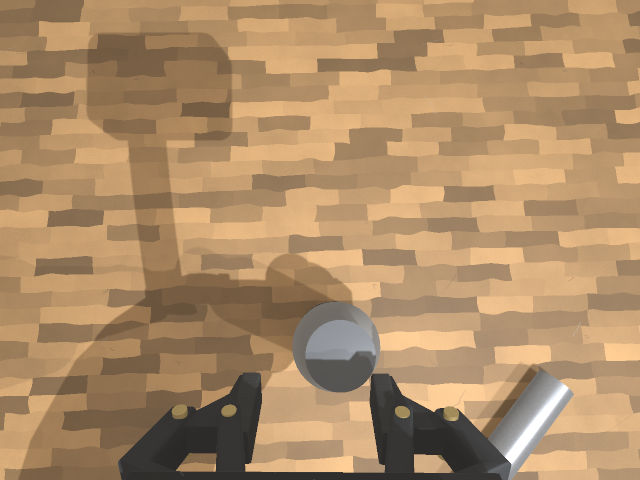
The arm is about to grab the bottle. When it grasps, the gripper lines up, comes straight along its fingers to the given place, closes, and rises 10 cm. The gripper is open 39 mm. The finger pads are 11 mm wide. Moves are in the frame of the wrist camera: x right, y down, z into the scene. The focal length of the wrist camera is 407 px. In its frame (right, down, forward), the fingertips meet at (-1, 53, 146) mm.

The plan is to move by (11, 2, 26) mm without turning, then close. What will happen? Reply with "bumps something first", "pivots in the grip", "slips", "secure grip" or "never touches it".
secure grip
